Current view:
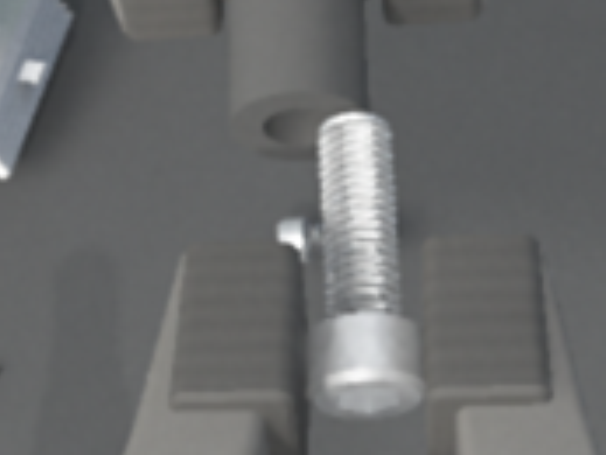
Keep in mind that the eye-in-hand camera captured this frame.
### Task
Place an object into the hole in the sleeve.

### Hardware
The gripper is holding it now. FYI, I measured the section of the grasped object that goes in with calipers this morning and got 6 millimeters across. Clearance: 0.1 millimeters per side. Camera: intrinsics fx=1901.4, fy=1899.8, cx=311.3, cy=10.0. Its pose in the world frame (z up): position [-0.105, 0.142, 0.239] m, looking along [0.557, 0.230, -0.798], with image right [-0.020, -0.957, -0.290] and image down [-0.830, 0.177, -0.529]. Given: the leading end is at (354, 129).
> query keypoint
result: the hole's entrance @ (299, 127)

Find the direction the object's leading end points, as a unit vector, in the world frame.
[1.00, 0.00, 0.02]

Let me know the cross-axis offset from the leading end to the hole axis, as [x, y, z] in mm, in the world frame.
[0.0, 4.5, 0.7]

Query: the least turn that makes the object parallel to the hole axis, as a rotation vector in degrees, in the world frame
[0, 1, 0]

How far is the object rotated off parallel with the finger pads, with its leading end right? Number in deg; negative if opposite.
-2
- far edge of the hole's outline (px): (300, 145)
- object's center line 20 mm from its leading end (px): (365, 357)

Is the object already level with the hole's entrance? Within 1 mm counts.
yes
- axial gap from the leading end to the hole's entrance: 0.7 mm
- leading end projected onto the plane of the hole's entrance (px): (354, 122)
